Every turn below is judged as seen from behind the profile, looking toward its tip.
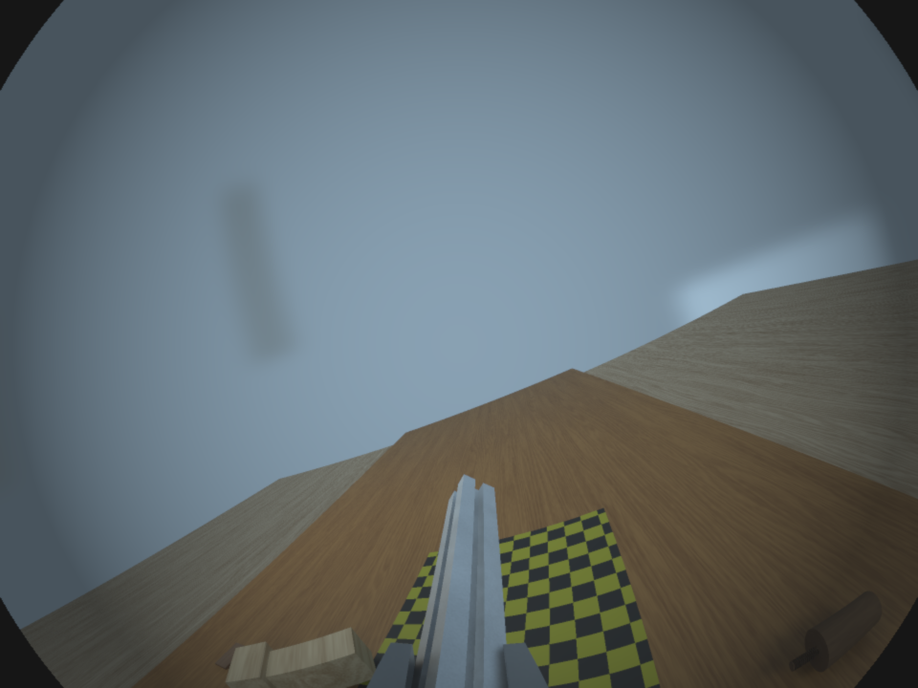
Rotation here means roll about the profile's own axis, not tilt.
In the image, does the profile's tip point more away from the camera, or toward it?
away
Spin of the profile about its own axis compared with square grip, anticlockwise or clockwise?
clockwise
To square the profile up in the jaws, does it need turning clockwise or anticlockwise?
anticlockwise
